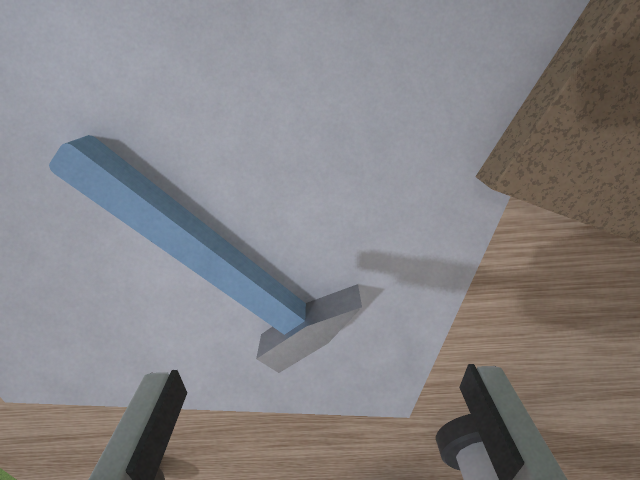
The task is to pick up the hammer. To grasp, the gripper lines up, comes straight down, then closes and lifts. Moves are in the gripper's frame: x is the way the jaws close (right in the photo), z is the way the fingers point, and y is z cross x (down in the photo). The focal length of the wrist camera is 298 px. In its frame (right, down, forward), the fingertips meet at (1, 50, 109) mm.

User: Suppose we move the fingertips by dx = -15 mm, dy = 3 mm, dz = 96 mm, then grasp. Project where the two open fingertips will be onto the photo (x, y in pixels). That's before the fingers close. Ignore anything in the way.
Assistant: (218, 245) and (376, 242)

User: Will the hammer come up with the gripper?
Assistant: No.
